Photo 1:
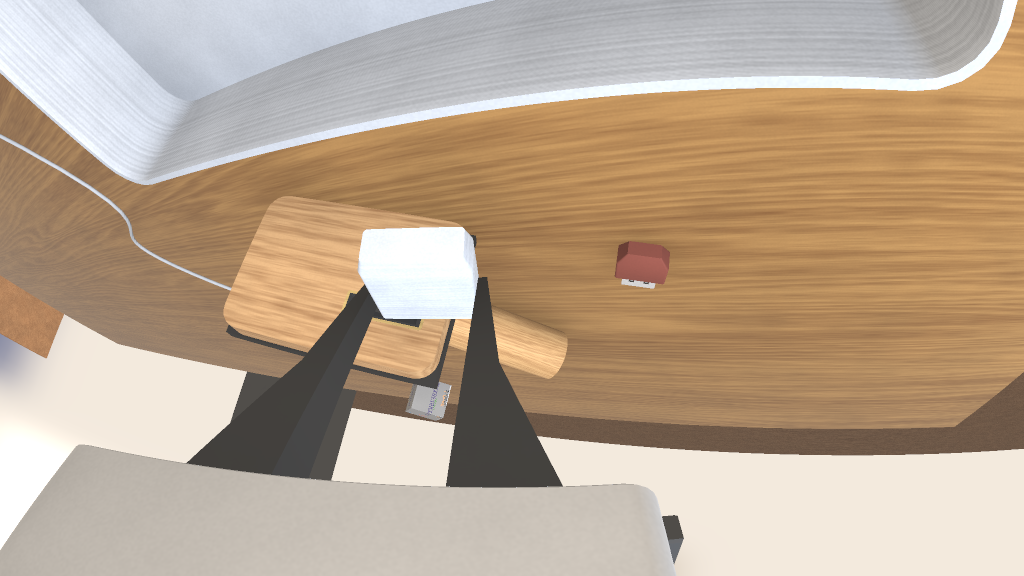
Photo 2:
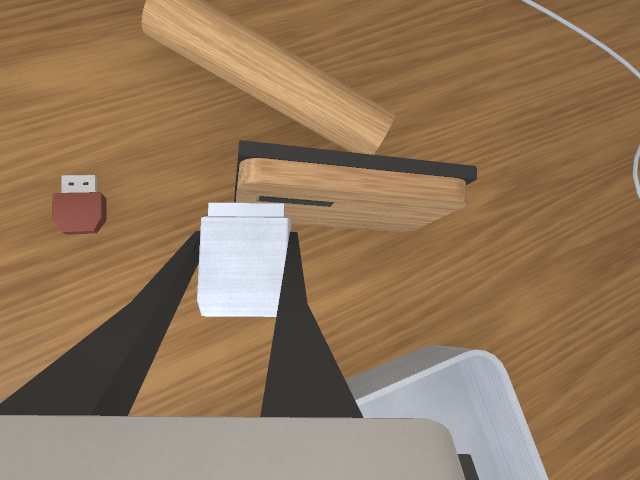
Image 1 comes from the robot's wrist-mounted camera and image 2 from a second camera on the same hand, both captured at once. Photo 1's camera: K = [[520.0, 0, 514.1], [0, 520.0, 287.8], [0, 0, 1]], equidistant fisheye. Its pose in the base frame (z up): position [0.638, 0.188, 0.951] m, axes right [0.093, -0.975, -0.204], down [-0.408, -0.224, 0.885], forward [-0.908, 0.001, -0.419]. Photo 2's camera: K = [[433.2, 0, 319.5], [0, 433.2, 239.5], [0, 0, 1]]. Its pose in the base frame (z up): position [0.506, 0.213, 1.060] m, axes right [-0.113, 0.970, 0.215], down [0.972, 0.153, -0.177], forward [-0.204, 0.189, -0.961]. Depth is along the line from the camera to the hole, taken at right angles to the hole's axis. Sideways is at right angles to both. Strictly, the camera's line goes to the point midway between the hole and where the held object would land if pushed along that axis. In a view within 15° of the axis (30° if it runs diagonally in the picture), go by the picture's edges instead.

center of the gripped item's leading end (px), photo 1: [434, 309]
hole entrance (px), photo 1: [383, 309]
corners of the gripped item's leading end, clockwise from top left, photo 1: [394, 300], [475, 299], [474, 319], [393, 319]
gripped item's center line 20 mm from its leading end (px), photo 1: [425, 284]
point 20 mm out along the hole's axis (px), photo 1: [370, 287]
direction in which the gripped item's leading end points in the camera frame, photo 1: [0.01, 0.46, 0.89]
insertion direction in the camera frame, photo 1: [0.00, 0.43, 0.90]
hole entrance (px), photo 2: [296, 201]
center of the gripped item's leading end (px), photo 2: [247, 204]
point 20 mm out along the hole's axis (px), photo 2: [294, 248]
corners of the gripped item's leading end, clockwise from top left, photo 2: [208, 202], [284, 202], [285, 207], [213, 206]
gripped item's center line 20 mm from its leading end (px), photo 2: [246, 252]
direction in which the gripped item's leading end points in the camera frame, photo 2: [0.01, -0.99, 0.15]
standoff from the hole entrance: 2 mm
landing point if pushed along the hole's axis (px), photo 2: [248, 199]
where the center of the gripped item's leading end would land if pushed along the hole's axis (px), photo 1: [434, 312]

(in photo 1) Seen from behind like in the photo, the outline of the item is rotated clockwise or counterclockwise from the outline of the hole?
counterclockwise

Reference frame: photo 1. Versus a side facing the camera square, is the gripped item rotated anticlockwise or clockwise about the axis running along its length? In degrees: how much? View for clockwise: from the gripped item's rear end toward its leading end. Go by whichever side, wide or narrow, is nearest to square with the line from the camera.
clockwise, 21.2°

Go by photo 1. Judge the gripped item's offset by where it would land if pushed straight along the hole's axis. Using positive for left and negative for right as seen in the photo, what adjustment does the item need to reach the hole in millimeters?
+17 mm

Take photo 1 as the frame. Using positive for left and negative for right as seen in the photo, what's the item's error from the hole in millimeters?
-17 mm

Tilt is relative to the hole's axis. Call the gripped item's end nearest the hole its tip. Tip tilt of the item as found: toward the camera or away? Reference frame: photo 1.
As found, the tip is tilted 2.4° toward the camera.

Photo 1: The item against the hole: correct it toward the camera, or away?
away

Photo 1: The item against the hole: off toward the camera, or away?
toward the camera

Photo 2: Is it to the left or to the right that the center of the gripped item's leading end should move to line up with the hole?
right
